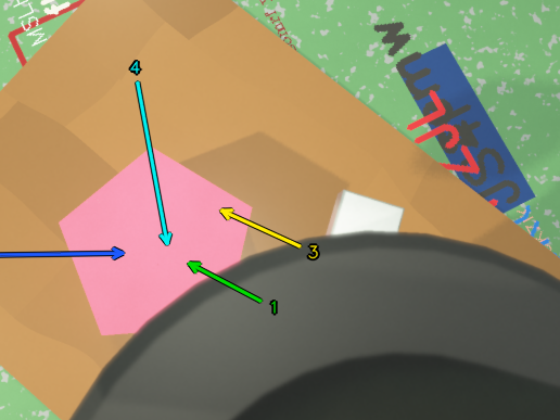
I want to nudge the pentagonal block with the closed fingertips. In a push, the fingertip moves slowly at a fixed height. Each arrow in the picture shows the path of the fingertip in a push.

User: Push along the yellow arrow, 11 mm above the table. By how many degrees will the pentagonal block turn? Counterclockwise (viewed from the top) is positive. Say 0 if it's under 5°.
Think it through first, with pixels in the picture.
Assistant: The push goes from (299, 246) to (222, 210).
In the picture, it goes mostly left.
The center of mass is at (162, 249).
The push's line passes above the center of mass.
Pushing left, above the center of mass, turns it counterclockwise.
Answer: 14
